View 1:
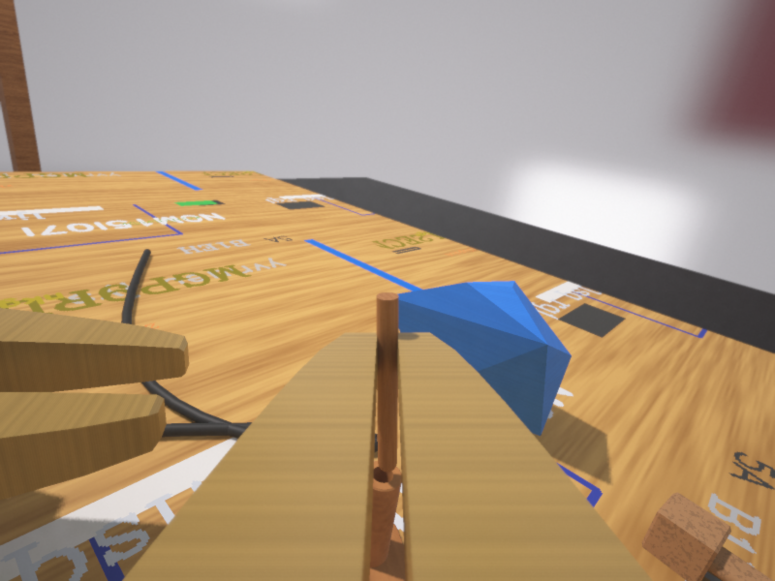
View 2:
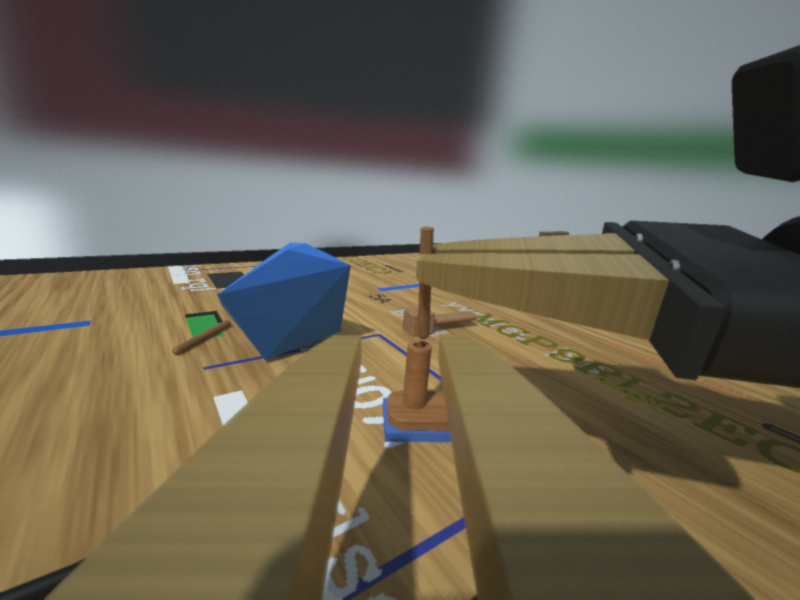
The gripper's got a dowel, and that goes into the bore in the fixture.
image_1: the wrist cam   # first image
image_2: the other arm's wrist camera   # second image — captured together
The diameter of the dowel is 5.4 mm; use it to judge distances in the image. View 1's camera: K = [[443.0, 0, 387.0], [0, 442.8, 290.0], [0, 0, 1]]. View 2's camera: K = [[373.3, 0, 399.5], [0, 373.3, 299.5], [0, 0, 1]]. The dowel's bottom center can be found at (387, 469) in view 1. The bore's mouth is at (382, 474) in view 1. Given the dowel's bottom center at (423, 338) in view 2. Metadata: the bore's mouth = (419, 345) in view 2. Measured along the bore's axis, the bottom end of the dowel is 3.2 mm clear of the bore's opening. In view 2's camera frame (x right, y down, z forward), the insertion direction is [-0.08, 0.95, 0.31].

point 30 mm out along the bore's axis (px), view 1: (397, 386)
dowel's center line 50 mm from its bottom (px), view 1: (387, 303)
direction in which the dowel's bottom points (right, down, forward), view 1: [0.00, 0.94, 0.34]
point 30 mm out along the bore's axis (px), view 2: (426, 283)
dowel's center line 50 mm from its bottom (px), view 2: (427, 232)
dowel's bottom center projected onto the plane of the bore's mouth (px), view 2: (422, 344)
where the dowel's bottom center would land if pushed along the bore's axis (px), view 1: (386, 477)
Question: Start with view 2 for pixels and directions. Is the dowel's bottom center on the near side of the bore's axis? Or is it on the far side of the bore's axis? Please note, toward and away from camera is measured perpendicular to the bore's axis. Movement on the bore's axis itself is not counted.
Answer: far side
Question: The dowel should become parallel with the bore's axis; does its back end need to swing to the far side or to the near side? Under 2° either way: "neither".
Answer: far side
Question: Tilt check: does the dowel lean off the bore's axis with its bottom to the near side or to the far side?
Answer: far side
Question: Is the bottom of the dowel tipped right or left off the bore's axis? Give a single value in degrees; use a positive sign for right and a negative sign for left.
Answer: 3
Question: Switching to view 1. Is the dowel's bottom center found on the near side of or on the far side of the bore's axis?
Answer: near side
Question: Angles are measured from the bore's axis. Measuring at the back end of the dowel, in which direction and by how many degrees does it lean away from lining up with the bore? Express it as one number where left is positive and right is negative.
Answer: +8°
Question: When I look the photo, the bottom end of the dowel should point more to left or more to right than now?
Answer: left
